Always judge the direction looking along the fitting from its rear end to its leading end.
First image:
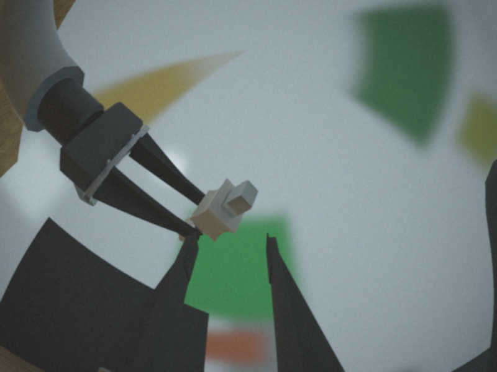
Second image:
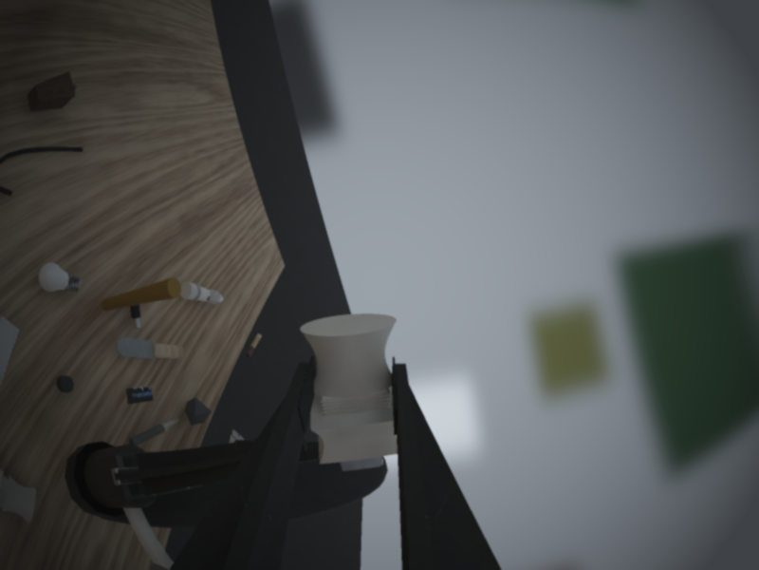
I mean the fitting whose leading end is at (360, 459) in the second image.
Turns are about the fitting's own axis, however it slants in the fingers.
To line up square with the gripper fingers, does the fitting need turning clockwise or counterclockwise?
clockwise
